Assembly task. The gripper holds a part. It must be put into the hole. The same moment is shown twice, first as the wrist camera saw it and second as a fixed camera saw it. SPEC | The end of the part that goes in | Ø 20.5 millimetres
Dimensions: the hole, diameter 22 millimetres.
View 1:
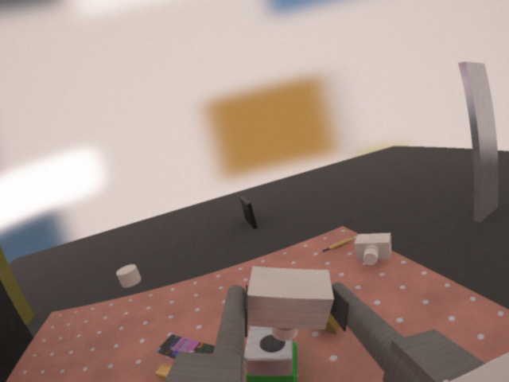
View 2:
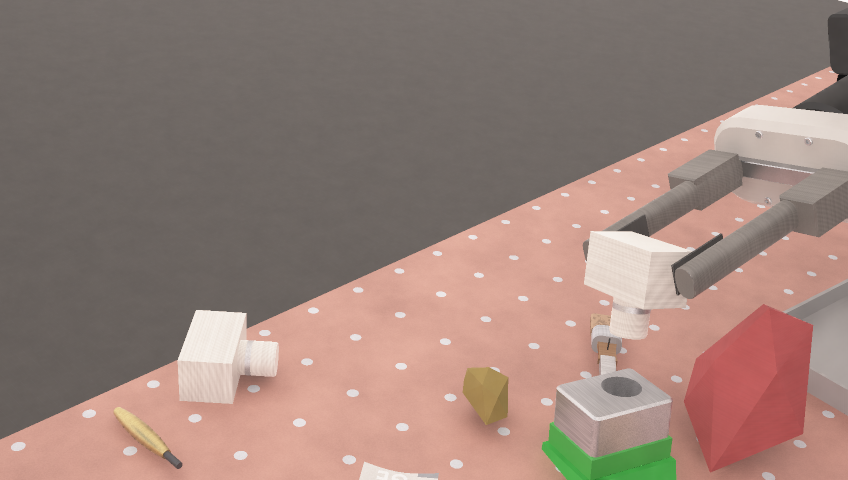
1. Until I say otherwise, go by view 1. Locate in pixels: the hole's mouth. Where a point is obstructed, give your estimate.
(272, 343)
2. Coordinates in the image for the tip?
(284, 331)
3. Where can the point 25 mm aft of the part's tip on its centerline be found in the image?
(287, 310)
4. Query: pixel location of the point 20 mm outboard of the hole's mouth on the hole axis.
(270, 327)
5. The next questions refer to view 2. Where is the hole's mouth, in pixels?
(621, 386)
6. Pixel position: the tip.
(627, 334)
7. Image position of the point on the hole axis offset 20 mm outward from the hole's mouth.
(624, 353)
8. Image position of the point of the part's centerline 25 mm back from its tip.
(634, 289)
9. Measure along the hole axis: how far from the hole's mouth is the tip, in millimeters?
25 mm
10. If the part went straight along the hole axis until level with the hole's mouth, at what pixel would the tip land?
(623, 373)
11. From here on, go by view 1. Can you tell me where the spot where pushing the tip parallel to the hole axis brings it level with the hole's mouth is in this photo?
(285, 351)
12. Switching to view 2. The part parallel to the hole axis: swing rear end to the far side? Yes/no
no
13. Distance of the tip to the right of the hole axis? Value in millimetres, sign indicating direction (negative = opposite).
0
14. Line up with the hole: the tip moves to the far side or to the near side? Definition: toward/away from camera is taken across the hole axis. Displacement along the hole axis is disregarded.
near side
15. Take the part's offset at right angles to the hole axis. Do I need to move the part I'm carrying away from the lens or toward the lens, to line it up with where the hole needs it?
I need to move it toward the lens.
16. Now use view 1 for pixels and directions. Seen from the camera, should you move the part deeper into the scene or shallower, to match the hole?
Deeper
